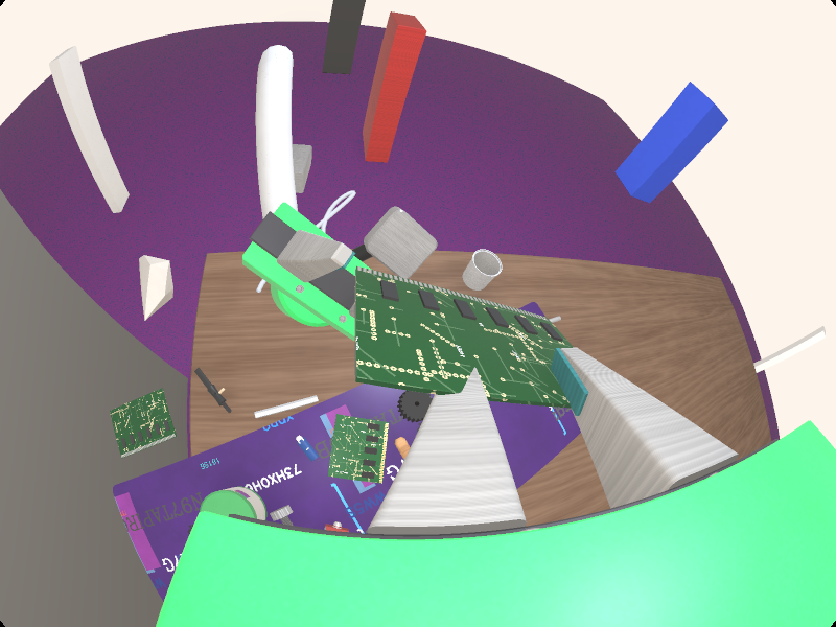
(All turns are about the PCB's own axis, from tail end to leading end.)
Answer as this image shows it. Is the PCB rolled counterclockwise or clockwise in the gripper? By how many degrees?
Clockwise, 20°

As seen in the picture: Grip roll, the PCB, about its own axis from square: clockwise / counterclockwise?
Clockwise

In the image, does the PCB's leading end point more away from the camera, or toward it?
Away

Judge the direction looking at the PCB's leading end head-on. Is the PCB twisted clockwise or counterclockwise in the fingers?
Counterclockwise
